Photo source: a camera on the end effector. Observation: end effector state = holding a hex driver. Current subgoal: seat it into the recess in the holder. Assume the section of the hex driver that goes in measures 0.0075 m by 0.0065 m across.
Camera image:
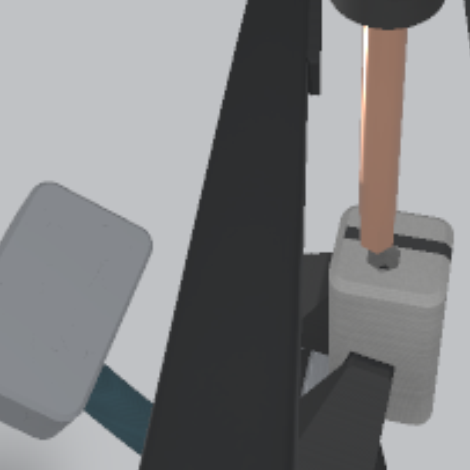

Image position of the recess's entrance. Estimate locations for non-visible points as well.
[383, 256]
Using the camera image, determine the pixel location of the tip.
[376, 239]
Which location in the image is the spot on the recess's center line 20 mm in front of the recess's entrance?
[386, 198]
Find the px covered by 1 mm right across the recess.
4.8
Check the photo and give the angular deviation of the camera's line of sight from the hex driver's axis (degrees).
34
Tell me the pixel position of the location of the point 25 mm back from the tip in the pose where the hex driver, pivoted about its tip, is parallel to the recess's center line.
[379, 161]
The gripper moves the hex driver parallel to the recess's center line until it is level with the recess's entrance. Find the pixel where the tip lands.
[375, 263]
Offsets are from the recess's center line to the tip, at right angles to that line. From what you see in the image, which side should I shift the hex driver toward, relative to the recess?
The right
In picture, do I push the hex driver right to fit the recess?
Yes
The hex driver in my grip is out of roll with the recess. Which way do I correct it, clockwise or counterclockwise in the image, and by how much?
Clockwise, by 11°.
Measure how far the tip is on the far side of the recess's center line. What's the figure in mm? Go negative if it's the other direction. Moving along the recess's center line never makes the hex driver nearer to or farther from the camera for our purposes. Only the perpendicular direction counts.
-1.7
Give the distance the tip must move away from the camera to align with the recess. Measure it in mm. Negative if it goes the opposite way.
1.7
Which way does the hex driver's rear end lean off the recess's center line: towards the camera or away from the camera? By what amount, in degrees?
0 deg
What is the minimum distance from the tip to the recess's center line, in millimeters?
2.4
